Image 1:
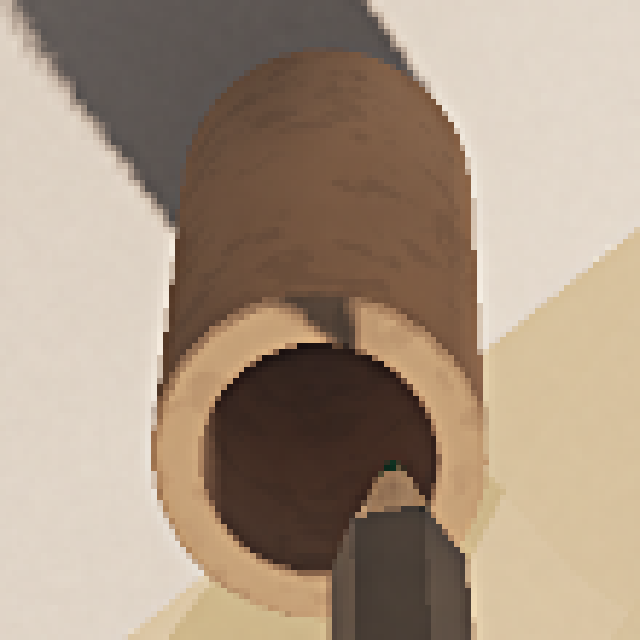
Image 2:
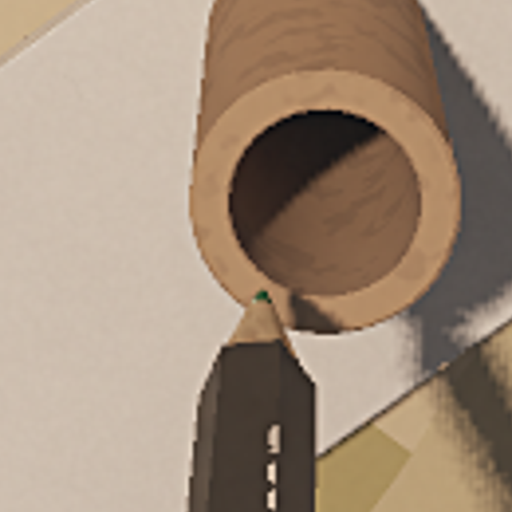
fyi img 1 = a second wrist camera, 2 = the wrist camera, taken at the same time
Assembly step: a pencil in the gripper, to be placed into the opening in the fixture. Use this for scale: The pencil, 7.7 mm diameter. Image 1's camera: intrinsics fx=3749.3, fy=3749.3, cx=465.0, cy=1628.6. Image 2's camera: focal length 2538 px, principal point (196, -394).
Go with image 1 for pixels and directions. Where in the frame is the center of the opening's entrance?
(319, 462)
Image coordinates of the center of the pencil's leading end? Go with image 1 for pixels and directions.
(393, 465)
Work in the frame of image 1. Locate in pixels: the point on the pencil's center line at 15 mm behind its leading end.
(397, 563)
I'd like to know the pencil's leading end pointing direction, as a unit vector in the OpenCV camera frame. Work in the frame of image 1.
[-0.03, -0.61, 0.80]
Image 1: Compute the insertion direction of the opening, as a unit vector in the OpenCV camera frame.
[-0.02, -0.64, 0.77]
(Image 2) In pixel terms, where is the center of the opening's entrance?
(325, 204)
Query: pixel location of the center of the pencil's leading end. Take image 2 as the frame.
(262, 294)
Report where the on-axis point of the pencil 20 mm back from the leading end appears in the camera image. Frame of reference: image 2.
(255, 419)
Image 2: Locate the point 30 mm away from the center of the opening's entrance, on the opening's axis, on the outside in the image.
(333, 360)
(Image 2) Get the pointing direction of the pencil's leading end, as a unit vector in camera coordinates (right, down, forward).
[0.05, -0.13, 0.99]
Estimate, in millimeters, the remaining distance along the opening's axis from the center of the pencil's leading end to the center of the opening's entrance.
9.4 mm
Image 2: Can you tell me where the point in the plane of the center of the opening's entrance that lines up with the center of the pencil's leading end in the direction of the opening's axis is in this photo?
(263, 248)
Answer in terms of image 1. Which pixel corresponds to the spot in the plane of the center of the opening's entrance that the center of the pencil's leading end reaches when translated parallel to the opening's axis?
(392, 403)
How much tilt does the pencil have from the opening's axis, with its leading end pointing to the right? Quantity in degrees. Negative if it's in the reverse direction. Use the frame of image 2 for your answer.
1
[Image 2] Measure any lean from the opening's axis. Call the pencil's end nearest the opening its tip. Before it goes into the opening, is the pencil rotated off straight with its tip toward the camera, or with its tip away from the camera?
It's rotated with its tip toward the camera.
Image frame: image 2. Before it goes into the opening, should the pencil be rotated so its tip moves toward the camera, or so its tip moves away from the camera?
It should be rotated so its tip moves away from the camera.
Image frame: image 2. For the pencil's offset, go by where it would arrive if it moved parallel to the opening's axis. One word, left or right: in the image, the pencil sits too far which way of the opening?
left
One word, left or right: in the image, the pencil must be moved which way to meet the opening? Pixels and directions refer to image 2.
right
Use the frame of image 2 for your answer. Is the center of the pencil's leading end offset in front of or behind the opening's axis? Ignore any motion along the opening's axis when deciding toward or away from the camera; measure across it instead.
Behind
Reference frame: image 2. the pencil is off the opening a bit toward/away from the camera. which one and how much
away, 3.4 mm
